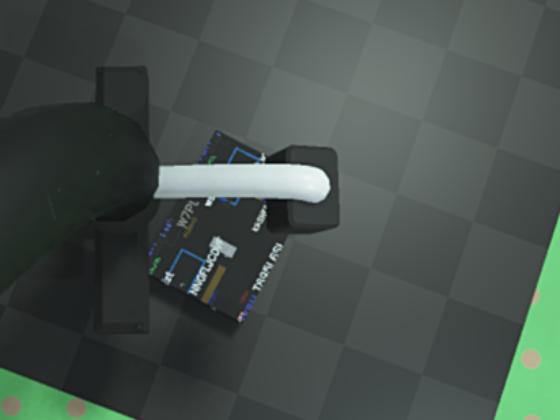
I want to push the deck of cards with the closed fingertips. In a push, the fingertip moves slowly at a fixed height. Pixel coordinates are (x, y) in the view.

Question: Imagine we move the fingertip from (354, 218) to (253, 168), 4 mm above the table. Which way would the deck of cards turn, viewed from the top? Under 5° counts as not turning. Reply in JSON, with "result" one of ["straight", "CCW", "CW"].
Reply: {"result": "CCW"}
